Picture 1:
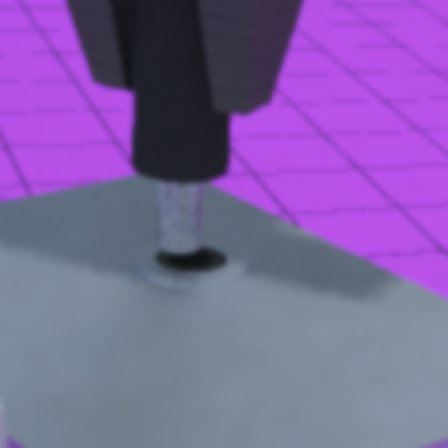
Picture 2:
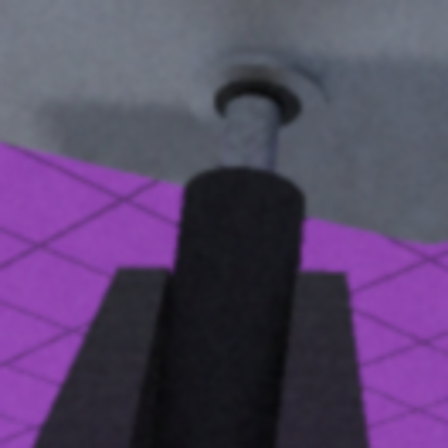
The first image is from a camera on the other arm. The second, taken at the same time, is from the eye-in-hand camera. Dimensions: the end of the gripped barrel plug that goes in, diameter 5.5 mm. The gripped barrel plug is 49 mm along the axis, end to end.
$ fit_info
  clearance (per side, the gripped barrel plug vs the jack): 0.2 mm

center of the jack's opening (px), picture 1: (191, 258)
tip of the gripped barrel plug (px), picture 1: (178, 250)
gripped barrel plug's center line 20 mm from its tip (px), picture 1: (182, 95)
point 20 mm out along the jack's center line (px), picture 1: (195, 107)
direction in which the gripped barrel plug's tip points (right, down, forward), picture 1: [-0.08, 0.89, 0.45]
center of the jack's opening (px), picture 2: (257, 104)
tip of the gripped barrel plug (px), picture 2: (254, 105)
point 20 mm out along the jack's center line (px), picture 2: (240, 275)
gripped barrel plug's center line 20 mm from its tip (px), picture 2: (236, 280)
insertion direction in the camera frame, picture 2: [0.01, -0.85, 0.53]
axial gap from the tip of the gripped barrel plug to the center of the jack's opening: 2.2 mm
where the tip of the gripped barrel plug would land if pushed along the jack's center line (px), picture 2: (255, 87)
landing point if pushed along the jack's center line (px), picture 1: (178, 266)
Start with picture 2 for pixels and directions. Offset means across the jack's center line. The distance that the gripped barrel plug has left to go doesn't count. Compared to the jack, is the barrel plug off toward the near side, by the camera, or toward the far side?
Toward the near side, 3.2 mm.
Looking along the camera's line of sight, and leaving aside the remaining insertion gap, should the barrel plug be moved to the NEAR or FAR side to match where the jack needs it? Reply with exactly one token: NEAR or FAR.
FAR
